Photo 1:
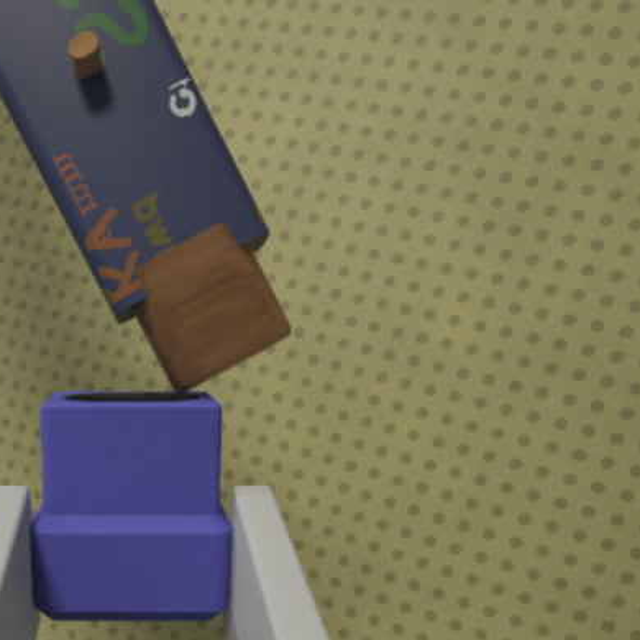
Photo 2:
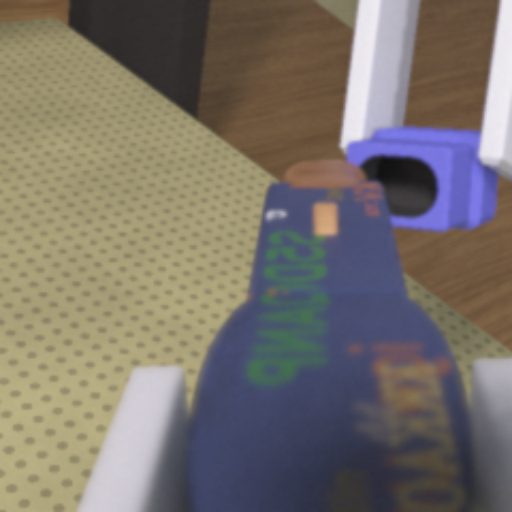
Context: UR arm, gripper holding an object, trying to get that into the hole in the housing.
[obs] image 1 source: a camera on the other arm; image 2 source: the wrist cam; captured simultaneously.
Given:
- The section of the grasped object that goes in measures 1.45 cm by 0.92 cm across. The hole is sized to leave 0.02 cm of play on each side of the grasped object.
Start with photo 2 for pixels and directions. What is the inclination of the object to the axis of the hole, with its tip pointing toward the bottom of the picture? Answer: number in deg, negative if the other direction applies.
-16.5

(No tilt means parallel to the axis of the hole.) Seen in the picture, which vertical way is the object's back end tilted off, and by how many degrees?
Down, 16.5°

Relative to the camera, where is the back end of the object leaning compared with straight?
Toward the camera

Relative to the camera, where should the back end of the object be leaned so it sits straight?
Away from the camera

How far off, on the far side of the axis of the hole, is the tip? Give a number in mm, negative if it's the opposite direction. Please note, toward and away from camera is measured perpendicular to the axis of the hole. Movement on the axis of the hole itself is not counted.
11.1

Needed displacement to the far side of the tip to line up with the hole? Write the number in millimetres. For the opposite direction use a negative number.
-11.1

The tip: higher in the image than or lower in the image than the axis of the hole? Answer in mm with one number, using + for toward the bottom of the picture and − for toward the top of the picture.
-2.6

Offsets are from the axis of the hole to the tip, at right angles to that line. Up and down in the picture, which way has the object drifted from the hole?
Up
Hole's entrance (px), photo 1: (131, 396)
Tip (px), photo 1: (234, 364)
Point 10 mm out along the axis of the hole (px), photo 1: (131, 303)
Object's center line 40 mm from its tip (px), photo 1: (64, 32)
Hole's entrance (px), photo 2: (395, 186)
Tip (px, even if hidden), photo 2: (324, 186)
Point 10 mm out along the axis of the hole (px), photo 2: (370, 192)
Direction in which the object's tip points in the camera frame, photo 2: [-0.04, -0.46, 0.88]
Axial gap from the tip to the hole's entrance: 3.5 mm
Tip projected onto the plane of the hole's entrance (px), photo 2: (334, 184)
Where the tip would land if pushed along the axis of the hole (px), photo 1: (233, 396)
